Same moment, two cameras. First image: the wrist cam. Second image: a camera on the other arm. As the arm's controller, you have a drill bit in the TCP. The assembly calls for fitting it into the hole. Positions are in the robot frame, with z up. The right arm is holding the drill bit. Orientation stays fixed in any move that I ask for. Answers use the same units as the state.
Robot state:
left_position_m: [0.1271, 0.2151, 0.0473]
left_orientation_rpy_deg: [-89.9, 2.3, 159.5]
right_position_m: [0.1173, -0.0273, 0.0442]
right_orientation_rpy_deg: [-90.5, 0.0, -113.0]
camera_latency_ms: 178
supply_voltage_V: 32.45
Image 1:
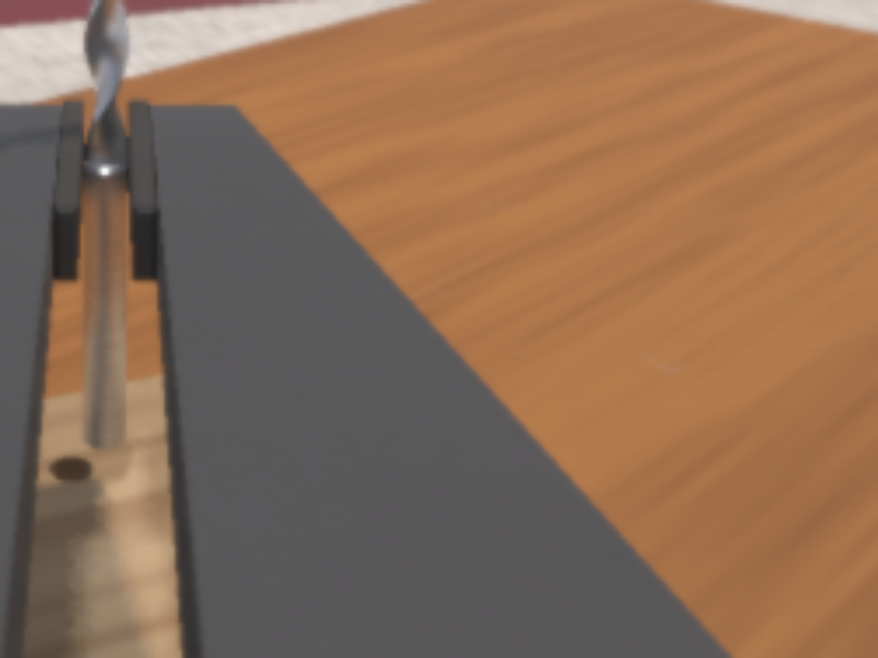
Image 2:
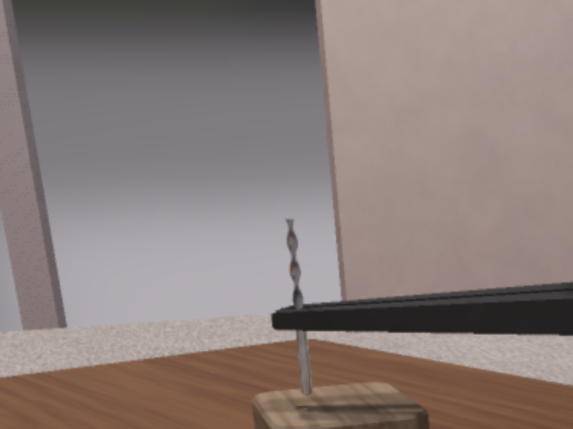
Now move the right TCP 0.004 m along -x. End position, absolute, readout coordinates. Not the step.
[0.1133, -0.0273, 0.0442]
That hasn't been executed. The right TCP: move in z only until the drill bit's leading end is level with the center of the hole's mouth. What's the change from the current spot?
[0.0000, 0.0000, -0.0036]
